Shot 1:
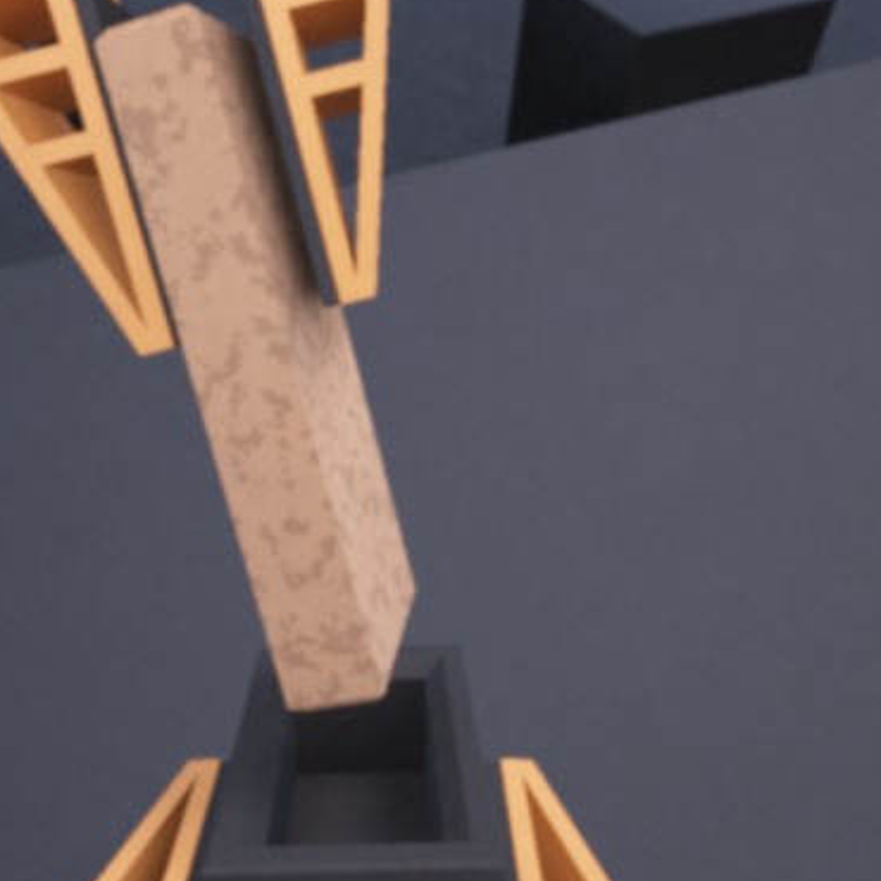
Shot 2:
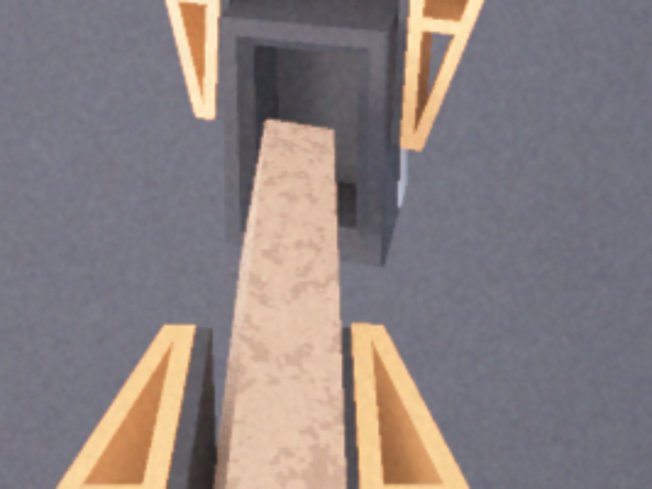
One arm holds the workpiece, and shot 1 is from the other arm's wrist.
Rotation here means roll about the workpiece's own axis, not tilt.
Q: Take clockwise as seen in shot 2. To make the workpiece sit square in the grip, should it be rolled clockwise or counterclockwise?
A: Counterclockwise
